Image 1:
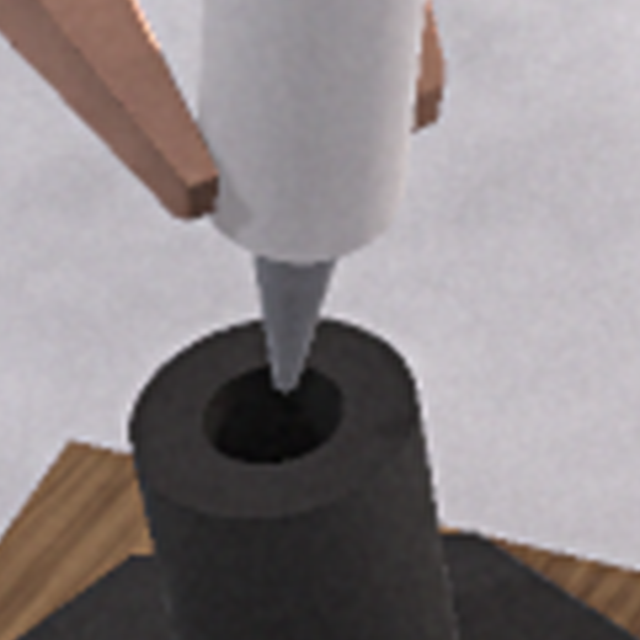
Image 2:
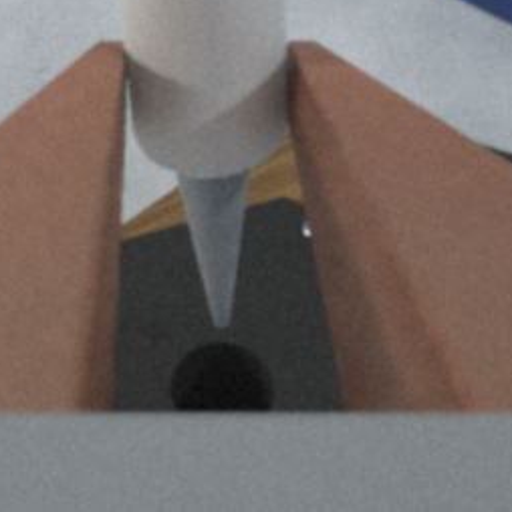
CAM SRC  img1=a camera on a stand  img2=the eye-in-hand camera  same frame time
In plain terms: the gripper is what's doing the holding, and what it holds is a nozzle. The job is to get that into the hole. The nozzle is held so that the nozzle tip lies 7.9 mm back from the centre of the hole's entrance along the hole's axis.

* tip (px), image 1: (285, 381)
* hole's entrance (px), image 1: (273, 413)
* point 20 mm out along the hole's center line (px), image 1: (241, 248)
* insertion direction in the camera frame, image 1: [0.10, 0.80, 0.60]
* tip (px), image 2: (221, 321)
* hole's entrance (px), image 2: (222, 389)
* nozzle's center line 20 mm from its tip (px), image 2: (214, 194)
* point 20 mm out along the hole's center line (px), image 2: (229, 307)
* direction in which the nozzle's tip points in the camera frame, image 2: [0.07, 0.88, 0.46]
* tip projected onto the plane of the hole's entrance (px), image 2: (219, 352)
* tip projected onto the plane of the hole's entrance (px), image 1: (297, 446)

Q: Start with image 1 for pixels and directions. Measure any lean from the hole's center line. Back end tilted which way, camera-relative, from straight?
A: Toward the camera.

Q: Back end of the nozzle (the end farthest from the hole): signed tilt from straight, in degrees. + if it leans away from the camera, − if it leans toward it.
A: -14°

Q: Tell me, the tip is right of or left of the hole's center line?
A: right

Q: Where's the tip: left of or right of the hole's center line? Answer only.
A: right

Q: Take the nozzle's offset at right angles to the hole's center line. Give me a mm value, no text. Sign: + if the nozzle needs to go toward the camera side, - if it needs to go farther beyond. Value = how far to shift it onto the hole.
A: -4.8

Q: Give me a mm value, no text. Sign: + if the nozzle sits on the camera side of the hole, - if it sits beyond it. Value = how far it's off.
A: 4.8

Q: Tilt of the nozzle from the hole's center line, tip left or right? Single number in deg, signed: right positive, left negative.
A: -9

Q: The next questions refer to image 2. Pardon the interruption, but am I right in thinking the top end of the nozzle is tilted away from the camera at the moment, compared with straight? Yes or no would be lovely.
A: Yes

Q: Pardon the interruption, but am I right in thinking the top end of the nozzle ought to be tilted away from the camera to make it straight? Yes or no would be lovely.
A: No
